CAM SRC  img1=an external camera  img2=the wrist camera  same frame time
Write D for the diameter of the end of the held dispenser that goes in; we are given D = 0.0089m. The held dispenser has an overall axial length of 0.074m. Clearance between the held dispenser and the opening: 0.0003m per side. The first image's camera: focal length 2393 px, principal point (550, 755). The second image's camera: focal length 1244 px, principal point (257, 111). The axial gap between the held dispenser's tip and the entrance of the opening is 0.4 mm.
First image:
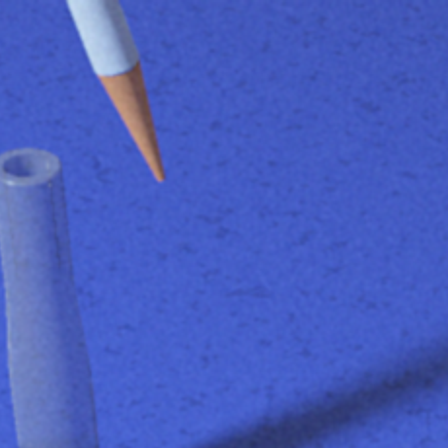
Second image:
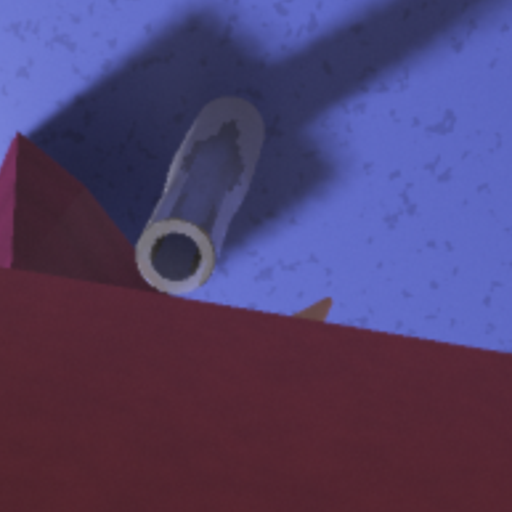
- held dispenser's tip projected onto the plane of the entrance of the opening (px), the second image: (328, 300)
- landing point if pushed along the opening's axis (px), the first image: (161, 180)
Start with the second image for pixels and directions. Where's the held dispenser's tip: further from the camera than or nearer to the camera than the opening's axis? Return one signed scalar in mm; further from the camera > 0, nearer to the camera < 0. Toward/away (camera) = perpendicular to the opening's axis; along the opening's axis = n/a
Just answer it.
1
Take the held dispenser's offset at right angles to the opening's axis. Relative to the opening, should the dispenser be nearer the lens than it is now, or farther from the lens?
Nearer
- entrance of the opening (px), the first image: (25, 165)
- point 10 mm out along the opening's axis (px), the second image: (167, 276)
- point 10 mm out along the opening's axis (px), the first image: (20, 122)
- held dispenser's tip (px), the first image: (161, 178)
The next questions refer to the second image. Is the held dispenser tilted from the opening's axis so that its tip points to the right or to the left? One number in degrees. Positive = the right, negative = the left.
16
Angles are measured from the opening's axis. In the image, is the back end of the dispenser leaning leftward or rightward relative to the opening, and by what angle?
Leftward, 16°
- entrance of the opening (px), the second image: (175, 256)
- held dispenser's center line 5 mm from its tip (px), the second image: (320, 310)
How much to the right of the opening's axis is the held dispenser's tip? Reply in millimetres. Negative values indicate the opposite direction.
29
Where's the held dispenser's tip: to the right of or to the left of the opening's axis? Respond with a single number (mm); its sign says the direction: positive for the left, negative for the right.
-29
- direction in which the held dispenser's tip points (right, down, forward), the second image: [0.34, -0.17, 0.92]
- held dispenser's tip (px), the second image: (328, 301)
